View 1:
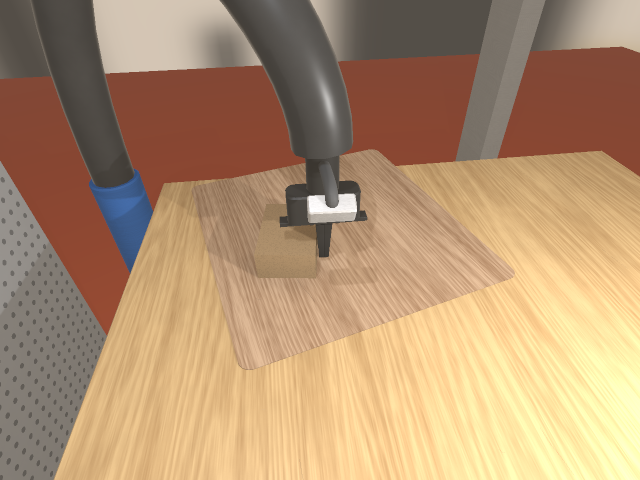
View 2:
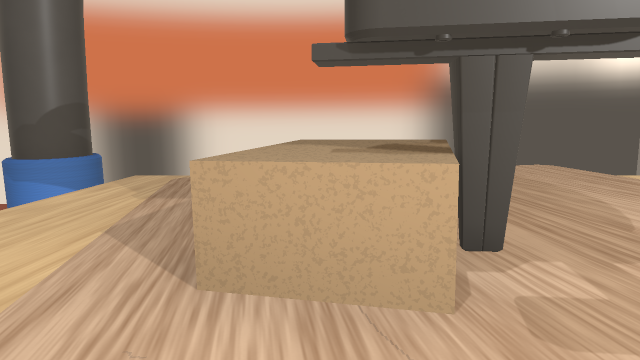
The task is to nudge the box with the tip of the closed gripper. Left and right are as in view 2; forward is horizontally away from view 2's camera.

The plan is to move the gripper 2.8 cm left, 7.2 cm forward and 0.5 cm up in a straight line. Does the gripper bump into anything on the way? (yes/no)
yes
